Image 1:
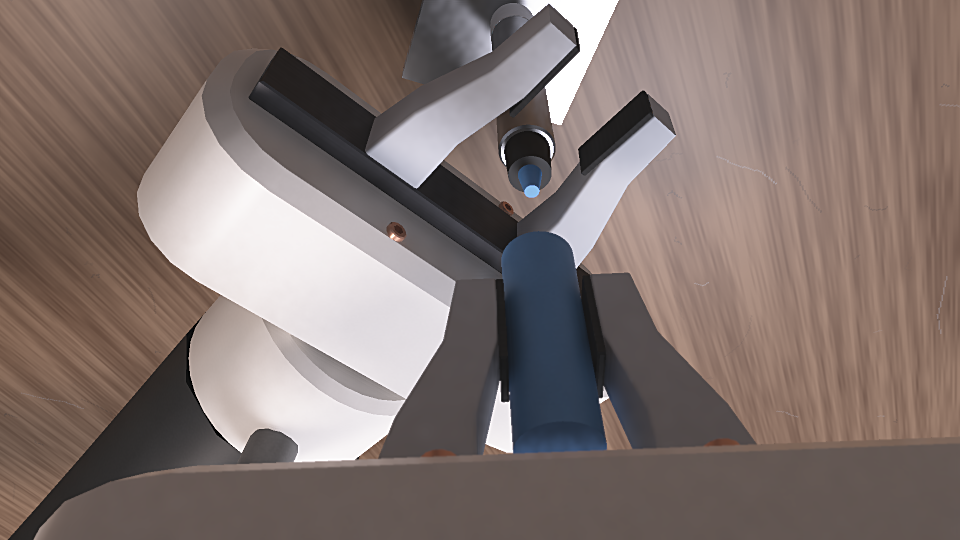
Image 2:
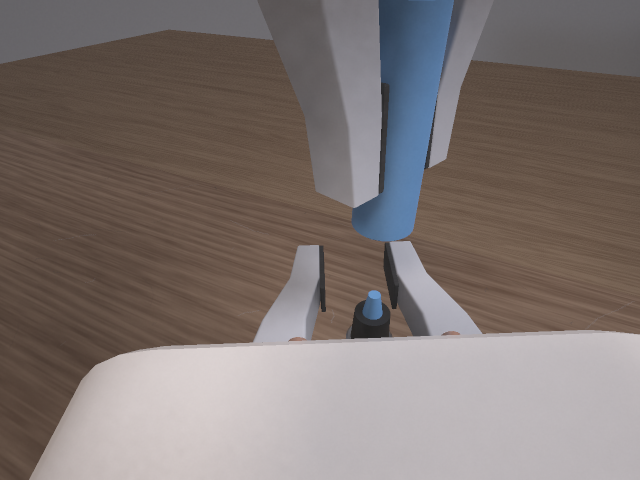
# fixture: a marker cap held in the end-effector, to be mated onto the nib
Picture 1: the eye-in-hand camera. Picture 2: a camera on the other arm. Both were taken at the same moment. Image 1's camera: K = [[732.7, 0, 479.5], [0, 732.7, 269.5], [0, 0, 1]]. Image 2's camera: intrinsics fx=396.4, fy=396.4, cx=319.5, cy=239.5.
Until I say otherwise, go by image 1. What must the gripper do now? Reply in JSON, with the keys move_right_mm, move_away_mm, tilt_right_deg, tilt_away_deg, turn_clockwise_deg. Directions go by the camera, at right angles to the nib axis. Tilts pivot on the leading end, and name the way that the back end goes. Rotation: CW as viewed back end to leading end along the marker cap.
{"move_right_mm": 0.5, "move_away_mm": -0.1, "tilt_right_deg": 0, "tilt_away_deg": 0, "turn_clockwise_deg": 0}
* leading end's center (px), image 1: [537, 258]
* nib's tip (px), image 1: [531, 191]
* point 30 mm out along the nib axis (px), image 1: [541, 274]
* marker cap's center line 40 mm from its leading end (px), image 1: [554, 408]
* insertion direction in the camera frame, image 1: [-0.01, -0.66, 0.76]
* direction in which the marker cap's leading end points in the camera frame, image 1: [-0.02, -0.65, 0.76]
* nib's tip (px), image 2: [374, 294]
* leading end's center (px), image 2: [382, 223]
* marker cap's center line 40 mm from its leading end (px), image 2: [403, 49]
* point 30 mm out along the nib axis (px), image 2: [385, 205]
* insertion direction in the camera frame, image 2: [-0.01, 0.81, 0.59]
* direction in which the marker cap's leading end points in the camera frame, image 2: [-0.01, 0.81, 0.59]
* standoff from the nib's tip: 24.8 mm
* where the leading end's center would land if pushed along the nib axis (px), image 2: [373, 295]
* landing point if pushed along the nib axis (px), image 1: [529, 192]
